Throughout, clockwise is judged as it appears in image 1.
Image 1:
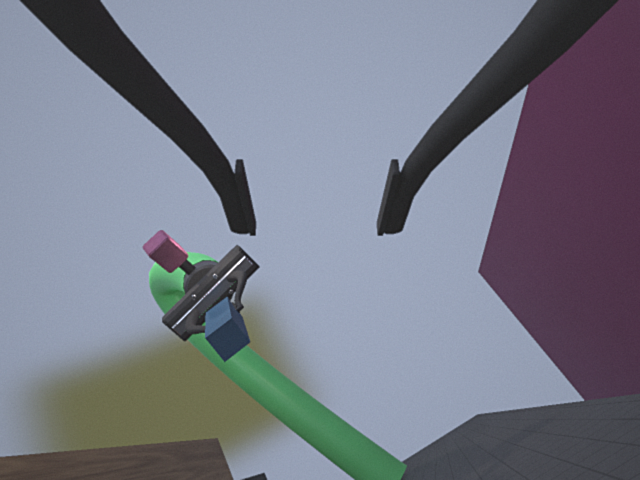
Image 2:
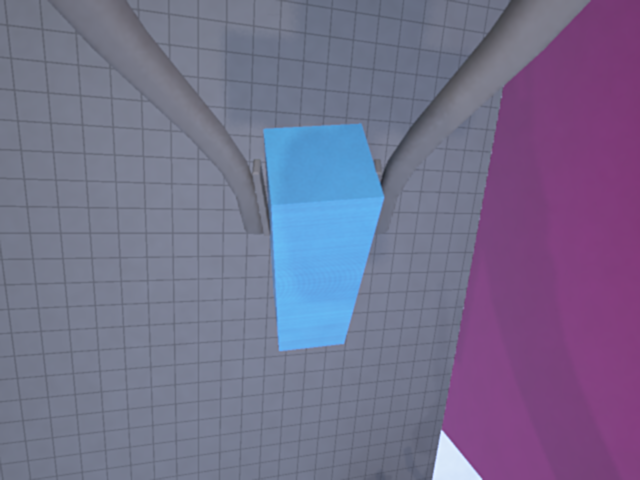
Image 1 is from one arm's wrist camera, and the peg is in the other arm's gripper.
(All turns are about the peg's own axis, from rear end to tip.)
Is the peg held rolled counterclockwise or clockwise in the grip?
clockwise
